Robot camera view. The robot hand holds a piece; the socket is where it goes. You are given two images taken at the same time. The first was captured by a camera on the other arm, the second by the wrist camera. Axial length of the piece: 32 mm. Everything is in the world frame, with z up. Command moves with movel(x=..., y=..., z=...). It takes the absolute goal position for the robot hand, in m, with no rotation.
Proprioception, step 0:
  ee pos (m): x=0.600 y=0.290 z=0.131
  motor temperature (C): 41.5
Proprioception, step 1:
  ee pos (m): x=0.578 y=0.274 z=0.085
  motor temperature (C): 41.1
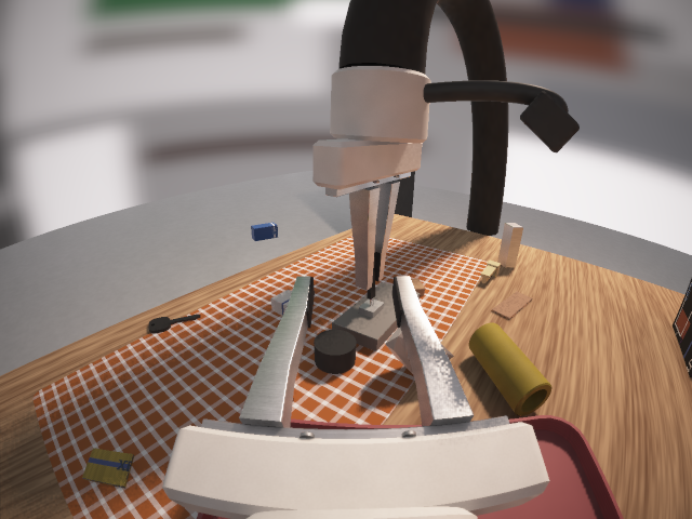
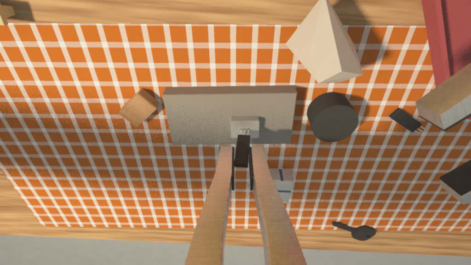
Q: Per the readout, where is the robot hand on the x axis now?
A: 0.578 m

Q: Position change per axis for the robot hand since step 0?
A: x=-0.022 y=-0.016 z=-0.046
